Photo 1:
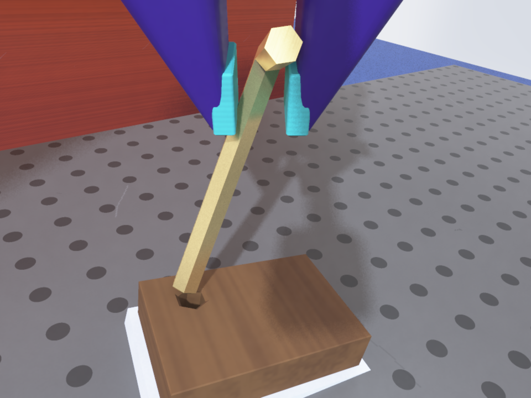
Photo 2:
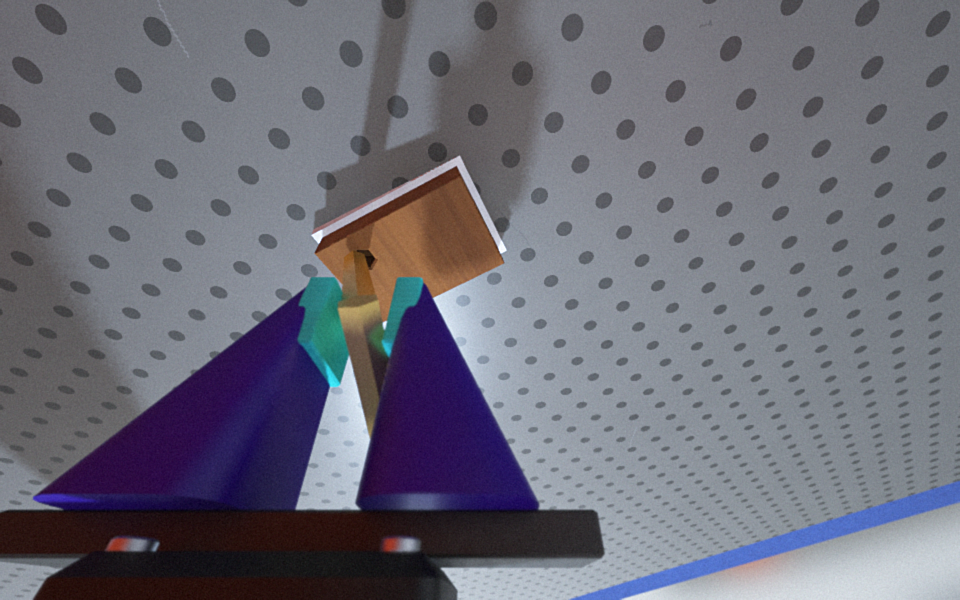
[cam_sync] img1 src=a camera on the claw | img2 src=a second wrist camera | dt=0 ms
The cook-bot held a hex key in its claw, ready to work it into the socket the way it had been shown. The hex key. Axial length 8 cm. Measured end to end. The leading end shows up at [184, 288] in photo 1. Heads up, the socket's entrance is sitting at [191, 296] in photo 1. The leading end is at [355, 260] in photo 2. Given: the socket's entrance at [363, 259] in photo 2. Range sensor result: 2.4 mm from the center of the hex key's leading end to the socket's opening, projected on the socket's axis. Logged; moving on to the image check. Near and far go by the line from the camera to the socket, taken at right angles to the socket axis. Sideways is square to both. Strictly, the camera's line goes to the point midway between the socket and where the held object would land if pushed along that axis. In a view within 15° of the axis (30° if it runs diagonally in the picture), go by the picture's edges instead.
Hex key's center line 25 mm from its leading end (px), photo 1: [210, 217]
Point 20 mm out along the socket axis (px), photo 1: [197, 247]
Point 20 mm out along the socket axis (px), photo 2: [357, 286]
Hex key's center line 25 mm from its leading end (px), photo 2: [356, 273]
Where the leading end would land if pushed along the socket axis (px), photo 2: [356, 257]
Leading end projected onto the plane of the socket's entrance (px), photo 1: [183, 293]

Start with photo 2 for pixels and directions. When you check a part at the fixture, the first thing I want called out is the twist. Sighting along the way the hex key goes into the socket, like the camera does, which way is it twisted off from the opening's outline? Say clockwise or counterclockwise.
clockwise

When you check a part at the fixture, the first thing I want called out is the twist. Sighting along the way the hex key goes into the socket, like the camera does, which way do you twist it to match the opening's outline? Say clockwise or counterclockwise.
counterclockwise

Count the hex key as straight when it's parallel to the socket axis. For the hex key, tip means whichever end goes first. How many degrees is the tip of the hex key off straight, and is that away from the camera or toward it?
21°, away from the camera

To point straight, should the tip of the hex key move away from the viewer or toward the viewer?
toward

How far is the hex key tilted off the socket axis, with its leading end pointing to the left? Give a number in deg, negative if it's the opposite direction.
4

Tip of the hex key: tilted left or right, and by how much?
Left by 4°

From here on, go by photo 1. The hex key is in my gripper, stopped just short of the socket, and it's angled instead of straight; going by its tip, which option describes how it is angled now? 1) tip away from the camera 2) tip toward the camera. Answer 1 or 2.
2
